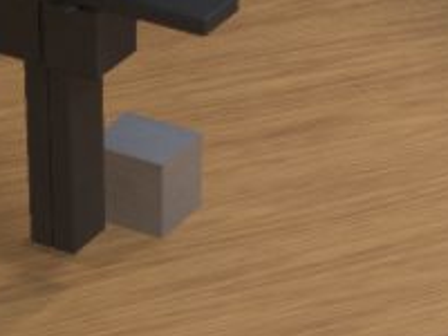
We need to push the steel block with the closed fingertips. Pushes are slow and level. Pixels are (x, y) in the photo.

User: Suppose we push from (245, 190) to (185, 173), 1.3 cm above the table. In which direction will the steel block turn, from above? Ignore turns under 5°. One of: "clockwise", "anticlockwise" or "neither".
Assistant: anticlockwise
